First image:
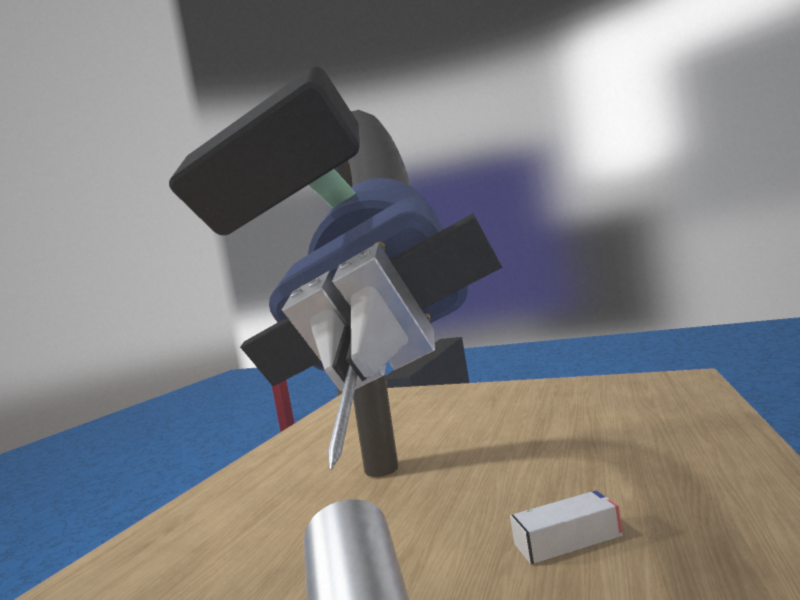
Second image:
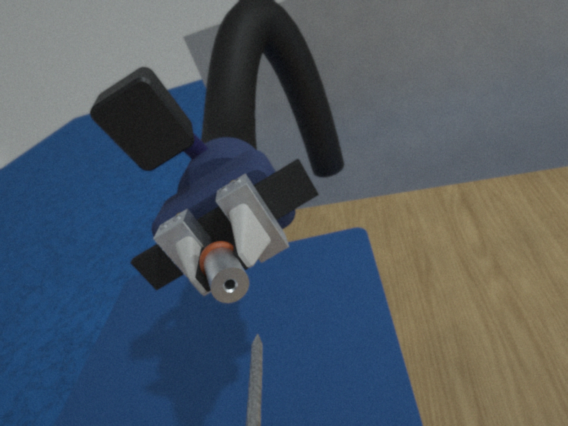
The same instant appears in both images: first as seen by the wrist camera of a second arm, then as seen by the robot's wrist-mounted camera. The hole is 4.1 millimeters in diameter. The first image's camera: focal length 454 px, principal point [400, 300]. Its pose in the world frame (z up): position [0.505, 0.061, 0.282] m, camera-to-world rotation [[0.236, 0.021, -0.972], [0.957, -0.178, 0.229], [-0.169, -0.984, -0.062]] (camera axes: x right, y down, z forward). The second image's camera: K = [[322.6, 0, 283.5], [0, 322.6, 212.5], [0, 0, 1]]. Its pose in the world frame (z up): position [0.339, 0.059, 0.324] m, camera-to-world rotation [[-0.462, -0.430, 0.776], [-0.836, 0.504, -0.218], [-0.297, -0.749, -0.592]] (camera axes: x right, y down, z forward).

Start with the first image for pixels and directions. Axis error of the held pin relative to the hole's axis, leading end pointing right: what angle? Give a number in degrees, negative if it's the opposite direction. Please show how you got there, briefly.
Leading end at [330, 469]
30 mm back along its center line: [348, 390]
If it were straight, that would be at [320, 403]
The difference has a component of 29.5 px right
At about 3.55 px/mm, that's 29.5 / 3.55 = 8.3 mm
Its rear end leans asin(8.3 / 30) = 16° that way, so its leading end points left
=> -16
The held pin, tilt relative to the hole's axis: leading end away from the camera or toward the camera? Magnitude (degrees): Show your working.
Leading end at [330, 469]
30 mm back along its center line: [348, 390]
If it were straight, that would be at [320, 403]
The difference has a component of 10.4 px toward the camera
At about 3.12 px/mm, that's 10.4 / 3.12 = 3.3 mm
Its rear end leans asin(3.3 / 30) = 6° that way, so its leading end points away from the camera
=> away, 6°
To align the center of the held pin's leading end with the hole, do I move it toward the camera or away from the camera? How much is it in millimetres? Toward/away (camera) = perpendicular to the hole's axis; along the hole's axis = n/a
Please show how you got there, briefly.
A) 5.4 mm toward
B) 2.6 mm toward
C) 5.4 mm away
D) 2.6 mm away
The first image: leading end at [330, 469], hole at [346, 535]
The second image: leading end at [257, 334], hole at [230, 285]
Let g be the gap along the axis, d the offset away from the first image's camera, and s the offset to the right in the first image
s ≈ -0.9 mm
In the first image it looks 13.8 mm out along the axis: 0.69 g - 0.72 d - 0.01 s = 13.8
In the second image it looks 16.9 mm out along the axis: 0.48 g + 0.87 d + 0.13 s = 16.9
Solving: g = 25.6 mm, d = 5.4 mm
=> A
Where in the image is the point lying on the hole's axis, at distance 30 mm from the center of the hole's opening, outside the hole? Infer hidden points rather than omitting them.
[329, 436]
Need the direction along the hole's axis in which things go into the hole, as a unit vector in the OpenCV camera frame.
[0.24, 0.28, -0.93]
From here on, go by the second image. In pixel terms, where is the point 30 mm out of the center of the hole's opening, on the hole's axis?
[250, 332]
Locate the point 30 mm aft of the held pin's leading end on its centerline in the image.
[253, 424]
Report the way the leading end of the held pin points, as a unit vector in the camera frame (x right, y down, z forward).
[-0.05, -0.28, 0.96]
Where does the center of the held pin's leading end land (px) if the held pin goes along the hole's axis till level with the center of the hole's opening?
[239, 294]
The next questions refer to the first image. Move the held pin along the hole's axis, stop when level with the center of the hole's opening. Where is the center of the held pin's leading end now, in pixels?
[345, 561]
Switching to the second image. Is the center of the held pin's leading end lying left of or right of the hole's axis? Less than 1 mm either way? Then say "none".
right
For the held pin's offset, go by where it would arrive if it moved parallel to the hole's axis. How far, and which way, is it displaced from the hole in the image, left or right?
1.6 mm right
